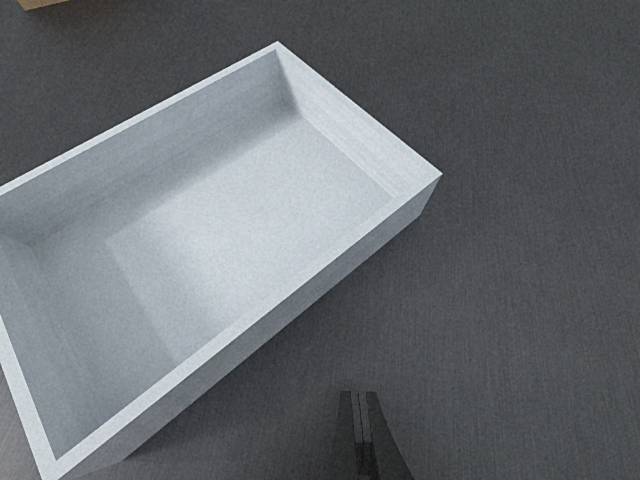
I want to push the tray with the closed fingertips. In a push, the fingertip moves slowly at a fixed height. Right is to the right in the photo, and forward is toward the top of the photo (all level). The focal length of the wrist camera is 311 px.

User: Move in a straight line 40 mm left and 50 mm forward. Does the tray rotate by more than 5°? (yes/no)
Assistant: no

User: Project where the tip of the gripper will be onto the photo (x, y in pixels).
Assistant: (250, 264)

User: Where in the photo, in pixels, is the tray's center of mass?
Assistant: (217, 221)
